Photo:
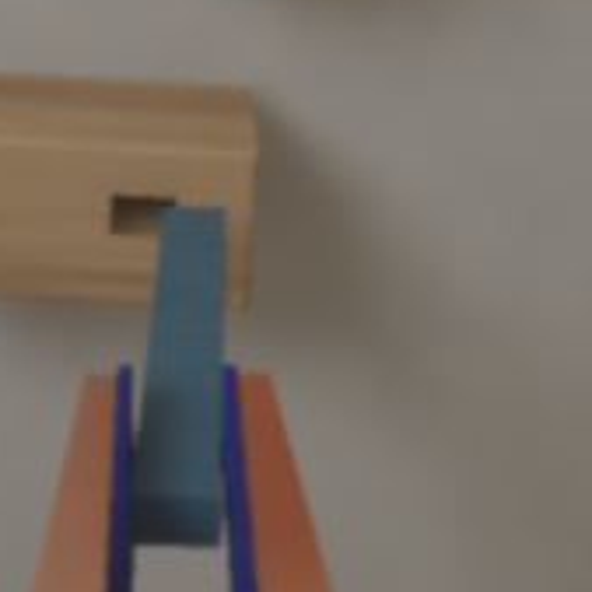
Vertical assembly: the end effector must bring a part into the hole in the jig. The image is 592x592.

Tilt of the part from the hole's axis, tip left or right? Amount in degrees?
right, 2°

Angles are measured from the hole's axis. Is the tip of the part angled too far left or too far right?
Too far right

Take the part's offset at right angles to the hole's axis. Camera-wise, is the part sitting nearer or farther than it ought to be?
nearer

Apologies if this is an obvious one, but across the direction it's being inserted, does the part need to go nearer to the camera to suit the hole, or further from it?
further

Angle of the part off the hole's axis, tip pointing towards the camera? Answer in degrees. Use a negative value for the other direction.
-4

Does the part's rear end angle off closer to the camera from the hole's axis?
yes
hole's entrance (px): (142, 216)
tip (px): (195, 225)
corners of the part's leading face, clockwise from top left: (164, 206), (225, 207), (226, 243), (164, 242)
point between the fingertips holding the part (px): (178, 430)
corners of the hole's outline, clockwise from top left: (110, 194), (177, 198), (175, 238), (108, 234)
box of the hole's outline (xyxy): [108, 194, 177, 238]
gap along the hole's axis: 8.1 mm
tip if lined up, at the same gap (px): (140, 247)
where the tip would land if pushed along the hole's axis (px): (194, 194)
